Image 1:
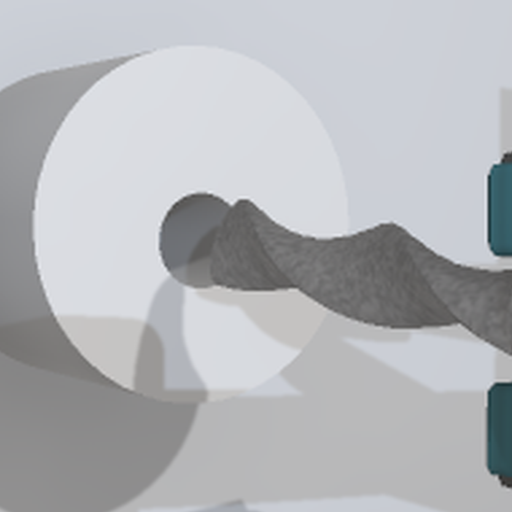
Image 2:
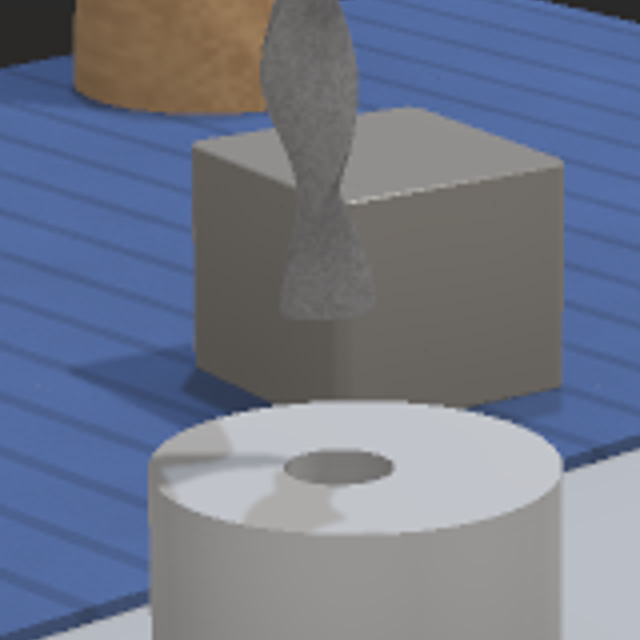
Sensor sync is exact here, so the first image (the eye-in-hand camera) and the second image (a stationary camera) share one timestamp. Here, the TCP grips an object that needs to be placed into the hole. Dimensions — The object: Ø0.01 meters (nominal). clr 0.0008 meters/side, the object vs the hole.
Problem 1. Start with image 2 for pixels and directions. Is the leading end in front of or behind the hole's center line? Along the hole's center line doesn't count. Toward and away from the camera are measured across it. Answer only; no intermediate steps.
behind

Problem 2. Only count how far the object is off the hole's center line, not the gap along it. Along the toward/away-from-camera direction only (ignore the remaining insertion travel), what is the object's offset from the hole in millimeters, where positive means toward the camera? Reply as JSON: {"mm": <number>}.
{"mm": -4.7}

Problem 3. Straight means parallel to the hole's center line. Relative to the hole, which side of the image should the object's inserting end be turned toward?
Left

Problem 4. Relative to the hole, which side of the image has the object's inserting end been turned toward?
Right

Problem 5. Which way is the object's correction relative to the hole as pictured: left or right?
Right

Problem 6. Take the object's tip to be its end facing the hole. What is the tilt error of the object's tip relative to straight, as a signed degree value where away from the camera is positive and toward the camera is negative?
+5°

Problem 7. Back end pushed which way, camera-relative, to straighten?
Away from the camera.
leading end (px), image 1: [231, 242]
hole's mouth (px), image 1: [201, 240]
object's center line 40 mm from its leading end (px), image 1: [479, 294]
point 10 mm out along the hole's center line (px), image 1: [243, 242]
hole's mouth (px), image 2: [339, 467]
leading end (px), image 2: [328, 311]
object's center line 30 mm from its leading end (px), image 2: [305, 36]
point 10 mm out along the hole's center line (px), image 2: [338, 375]
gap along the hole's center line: 15.5 mm
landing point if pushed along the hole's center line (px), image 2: [329, 452]
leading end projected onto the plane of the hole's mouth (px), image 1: [166, 238]
